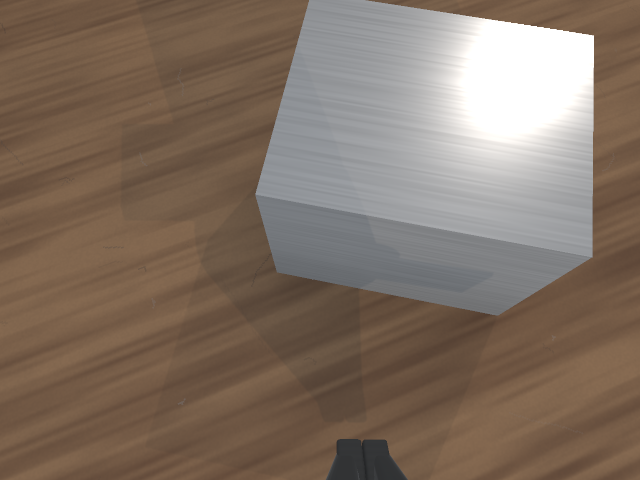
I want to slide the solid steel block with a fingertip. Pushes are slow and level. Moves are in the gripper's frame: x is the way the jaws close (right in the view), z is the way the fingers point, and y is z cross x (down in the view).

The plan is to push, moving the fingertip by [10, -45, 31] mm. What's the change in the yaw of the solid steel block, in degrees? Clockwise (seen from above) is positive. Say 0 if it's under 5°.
0
